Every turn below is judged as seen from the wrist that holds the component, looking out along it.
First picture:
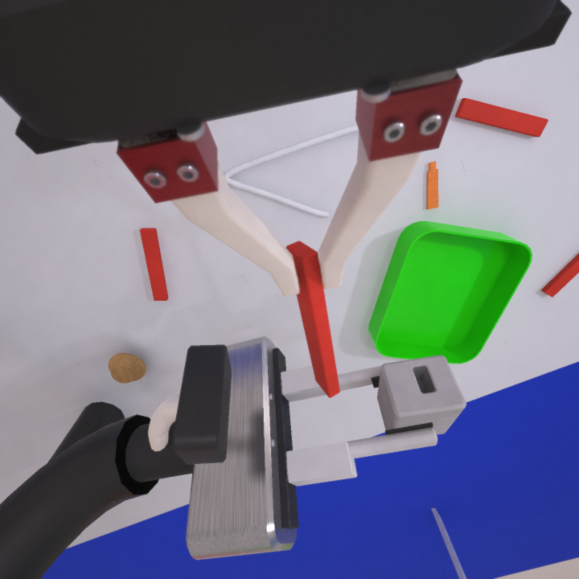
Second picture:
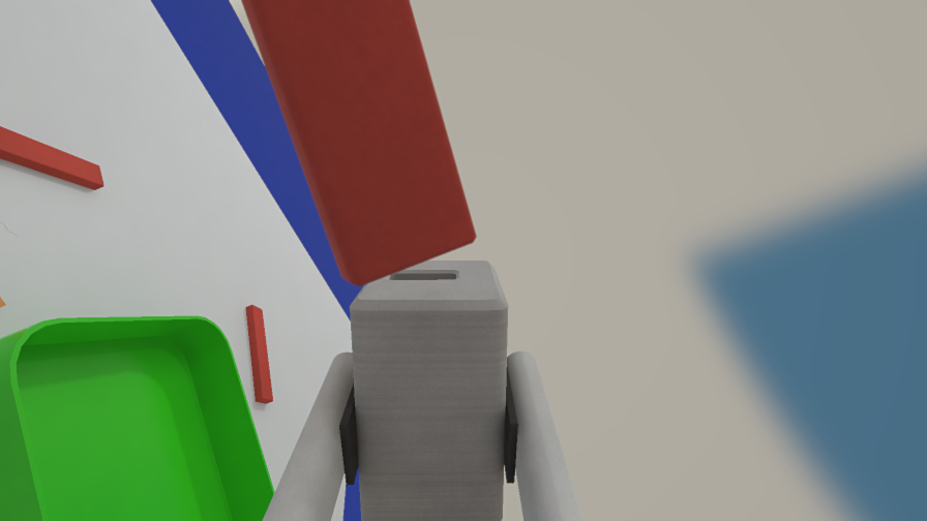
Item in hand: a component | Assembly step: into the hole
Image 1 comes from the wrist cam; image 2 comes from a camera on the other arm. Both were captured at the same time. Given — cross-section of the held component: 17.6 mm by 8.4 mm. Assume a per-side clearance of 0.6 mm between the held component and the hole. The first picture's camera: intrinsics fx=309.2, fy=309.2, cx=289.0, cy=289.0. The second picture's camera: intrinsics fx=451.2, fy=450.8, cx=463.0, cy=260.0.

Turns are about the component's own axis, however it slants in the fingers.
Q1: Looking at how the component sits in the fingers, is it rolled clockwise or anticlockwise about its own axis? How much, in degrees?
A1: anticlockwise, 25.2°
